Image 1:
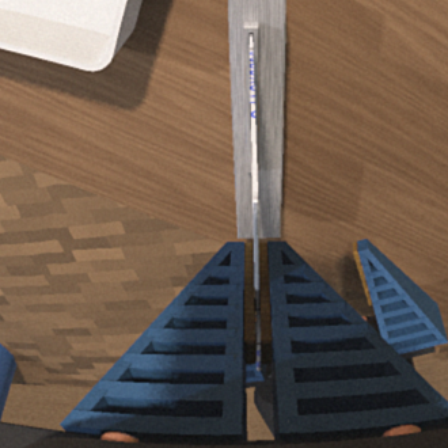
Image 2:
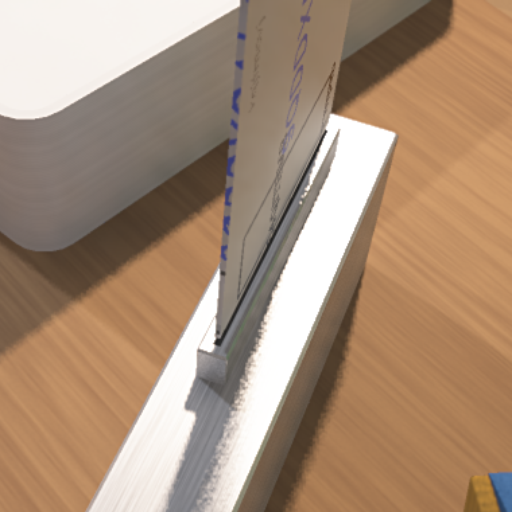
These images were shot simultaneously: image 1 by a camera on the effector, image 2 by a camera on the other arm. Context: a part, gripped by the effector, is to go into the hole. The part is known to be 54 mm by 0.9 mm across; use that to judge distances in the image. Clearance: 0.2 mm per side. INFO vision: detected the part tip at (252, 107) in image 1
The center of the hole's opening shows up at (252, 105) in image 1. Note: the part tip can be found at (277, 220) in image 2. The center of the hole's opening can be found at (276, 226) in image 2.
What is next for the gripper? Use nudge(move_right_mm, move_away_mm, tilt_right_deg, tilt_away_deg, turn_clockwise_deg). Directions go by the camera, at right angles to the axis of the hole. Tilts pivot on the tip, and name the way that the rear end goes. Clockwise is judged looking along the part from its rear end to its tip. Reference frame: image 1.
nudge(0.0, 0.0, 0, 0, 0)
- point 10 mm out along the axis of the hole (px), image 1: (252, 118)
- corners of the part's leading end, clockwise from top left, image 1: (249, 38), (252, 38), (254, 167), (251, 167)
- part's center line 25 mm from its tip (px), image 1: (253, 144)
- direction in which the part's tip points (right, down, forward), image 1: [-0.05, -0.63, 0.77]
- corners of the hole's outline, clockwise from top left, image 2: (320, 131), (327, 133), (222, 341), (214, 339)
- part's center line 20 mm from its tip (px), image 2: (291, 121)
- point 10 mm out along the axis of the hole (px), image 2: (282, 180)
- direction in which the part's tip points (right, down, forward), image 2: [-0.09, 0.56, 0.82]
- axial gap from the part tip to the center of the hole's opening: 1.5 mm
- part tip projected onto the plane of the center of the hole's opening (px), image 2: (276, 226)
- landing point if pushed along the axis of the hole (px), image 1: (252, 105)
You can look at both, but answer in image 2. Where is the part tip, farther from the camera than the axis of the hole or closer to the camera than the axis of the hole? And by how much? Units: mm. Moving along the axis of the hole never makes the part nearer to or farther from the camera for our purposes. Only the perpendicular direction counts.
0.0 mm
